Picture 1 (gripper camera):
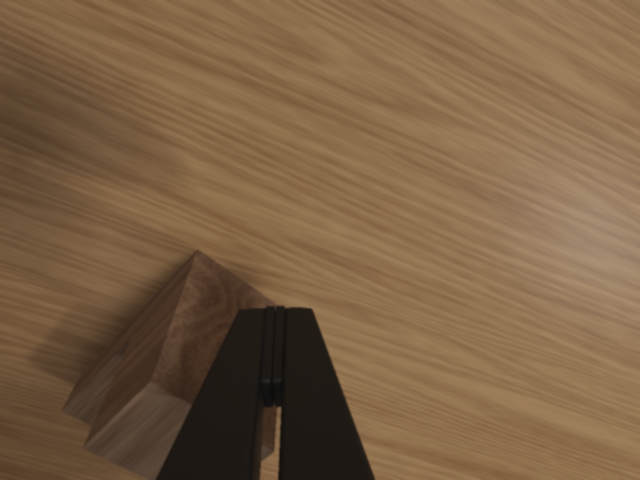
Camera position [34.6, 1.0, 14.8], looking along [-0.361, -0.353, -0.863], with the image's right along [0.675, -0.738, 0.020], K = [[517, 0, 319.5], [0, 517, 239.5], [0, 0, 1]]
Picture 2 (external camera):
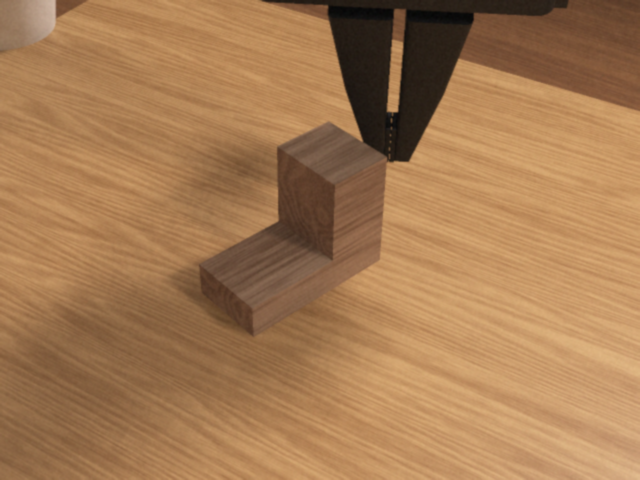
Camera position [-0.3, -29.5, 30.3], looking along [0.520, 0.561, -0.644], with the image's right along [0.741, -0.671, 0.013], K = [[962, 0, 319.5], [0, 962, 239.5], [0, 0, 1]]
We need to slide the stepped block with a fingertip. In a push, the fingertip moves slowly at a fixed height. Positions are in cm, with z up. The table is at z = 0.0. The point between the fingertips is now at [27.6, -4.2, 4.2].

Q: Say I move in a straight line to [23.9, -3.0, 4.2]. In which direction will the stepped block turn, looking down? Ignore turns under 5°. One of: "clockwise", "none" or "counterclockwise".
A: counterclockwise

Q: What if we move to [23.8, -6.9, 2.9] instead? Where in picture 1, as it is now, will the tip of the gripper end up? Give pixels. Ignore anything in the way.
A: [268, 406]
